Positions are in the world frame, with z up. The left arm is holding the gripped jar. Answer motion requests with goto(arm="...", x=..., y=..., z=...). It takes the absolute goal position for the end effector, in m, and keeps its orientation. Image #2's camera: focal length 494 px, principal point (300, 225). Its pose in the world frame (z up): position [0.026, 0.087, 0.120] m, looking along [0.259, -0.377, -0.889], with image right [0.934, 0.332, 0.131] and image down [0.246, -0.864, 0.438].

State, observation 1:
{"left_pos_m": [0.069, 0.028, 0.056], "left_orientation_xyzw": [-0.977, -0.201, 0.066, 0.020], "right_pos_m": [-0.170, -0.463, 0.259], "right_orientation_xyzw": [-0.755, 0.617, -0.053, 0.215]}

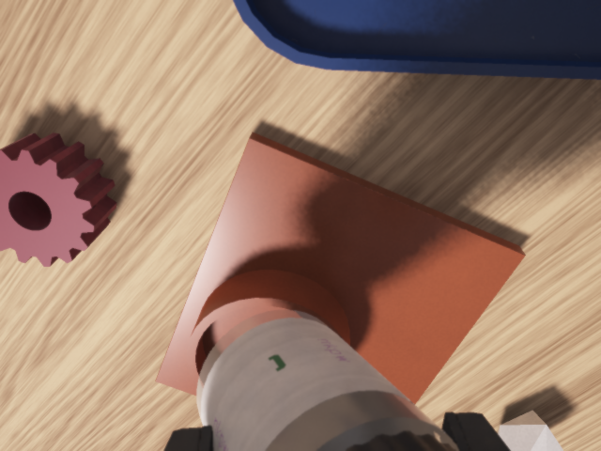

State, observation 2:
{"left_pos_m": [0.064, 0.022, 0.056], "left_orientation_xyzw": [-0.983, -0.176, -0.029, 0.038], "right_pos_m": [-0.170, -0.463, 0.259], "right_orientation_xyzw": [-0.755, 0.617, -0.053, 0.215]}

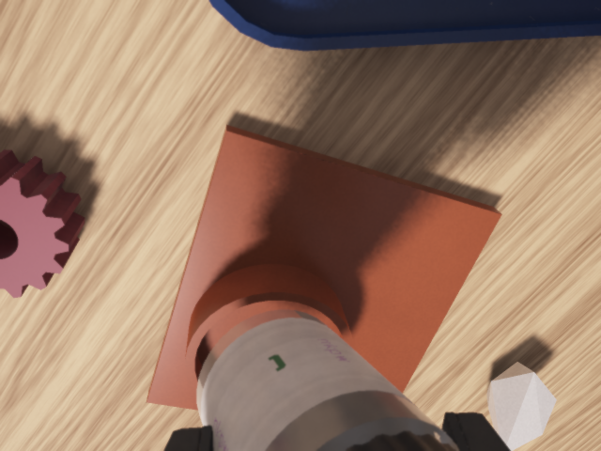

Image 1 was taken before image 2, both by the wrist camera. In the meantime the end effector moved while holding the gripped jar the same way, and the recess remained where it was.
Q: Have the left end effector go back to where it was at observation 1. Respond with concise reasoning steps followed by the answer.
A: Now at [0.064, 0.022, 0.056]
Move by [0.005, 0.006, 0.000]
x: 0.064 + 0.005 = 0.069
y: 0.022 + 0.006 = 0.028
z: 0.056 + 0.000 = 0.056
So: goto(arm="left", x=0.069, y=0.028, z=0.056)

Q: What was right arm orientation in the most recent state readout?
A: [-0.755, 0.617, -0.053, 0.215]
